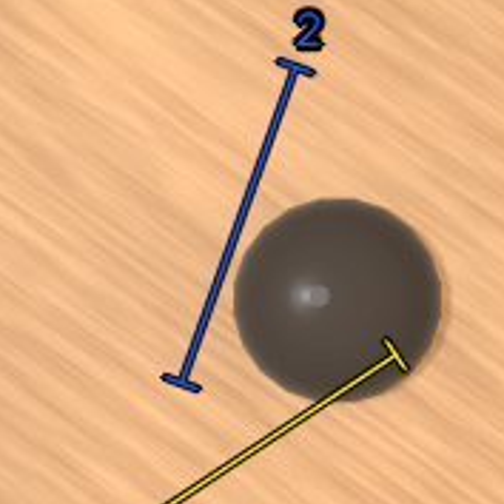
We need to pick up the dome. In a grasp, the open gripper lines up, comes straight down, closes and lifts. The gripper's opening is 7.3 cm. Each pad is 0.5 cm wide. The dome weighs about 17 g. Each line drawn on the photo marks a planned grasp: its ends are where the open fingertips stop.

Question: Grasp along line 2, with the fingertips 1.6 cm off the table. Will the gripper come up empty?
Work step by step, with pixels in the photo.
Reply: Open fingertips: (181, 383) and (295, 67)
Way in: clear.
Between the pads: nothing. They close 0.3 cm to the side of it.
Answer: Yes
